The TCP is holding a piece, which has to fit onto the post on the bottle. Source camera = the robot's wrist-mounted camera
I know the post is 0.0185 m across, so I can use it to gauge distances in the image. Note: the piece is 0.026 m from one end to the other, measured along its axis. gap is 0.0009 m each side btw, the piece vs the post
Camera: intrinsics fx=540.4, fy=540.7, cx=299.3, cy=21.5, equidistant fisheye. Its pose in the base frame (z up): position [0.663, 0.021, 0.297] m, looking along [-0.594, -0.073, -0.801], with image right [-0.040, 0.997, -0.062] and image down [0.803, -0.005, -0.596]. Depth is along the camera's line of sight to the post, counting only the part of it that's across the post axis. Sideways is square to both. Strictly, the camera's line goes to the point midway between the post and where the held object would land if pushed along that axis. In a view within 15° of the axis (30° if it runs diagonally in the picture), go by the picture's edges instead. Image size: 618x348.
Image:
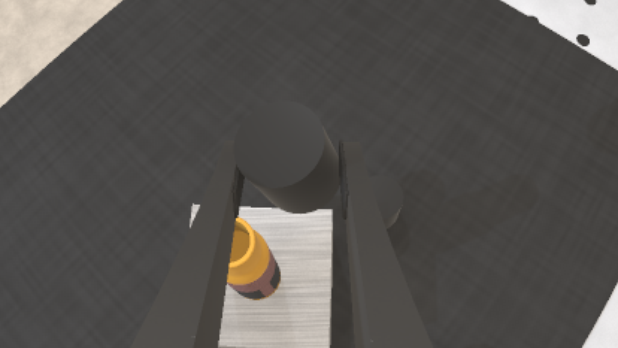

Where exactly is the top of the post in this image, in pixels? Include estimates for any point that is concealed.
(227, 240)
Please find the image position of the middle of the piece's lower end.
(302, 175)
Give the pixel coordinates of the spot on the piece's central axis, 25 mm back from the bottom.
(278, 143)
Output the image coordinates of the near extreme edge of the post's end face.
(237, 265)
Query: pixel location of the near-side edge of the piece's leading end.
(318, 209)
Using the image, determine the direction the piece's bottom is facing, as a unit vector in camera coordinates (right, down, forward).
[0.24, 0.57, 0.79]
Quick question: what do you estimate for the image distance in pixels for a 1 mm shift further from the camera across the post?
2.9
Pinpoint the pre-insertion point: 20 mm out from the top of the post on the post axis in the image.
(215, 225)
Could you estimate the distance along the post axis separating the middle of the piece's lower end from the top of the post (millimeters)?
23 mm
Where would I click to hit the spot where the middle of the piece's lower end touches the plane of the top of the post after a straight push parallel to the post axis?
(305, 198)
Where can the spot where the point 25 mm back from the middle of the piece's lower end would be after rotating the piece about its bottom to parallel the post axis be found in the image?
(296, 141)
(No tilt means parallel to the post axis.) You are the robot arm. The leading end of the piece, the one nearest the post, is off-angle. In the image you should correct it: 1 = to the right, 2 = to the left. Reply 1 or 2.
2
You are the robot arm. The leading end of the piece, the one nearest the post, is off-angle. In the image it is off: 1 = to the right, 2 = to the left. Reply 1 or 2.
1
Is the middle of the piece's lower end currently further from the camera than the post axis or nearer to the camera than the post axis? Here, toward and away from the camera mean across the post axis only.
further
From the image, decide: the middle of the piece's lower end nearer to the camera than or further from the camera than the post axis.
further
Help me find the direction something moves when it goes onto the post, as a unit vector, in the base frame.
[0.00, 0.00, -1.00]
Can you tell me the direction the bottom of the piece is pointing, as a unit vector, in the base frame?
[-0.02, 0.18, -0.98]
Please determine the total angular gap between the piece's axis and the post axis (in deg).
11 degrees
